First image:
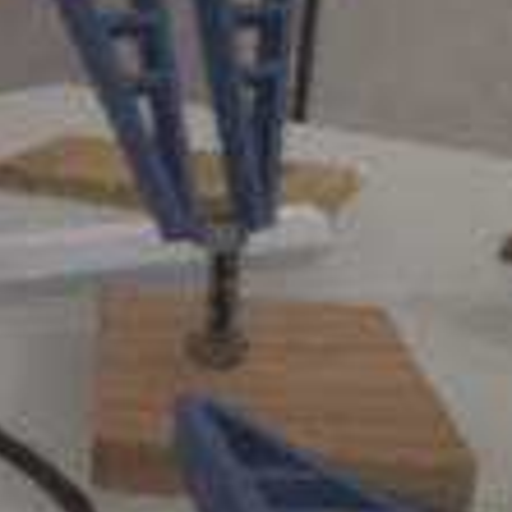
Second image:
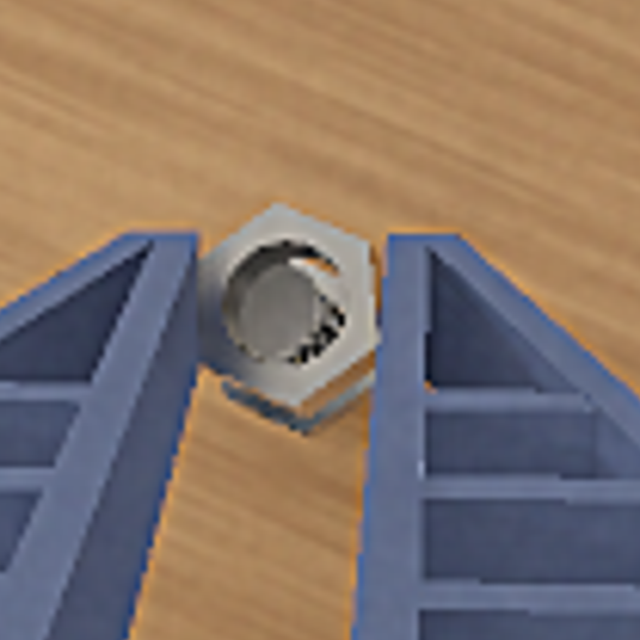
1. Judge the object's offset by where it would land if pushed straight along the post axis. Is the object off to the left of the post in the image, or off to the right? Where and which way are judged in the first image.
It's off to the left.

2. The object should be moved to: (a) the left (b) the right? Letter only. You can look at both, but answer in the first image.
b
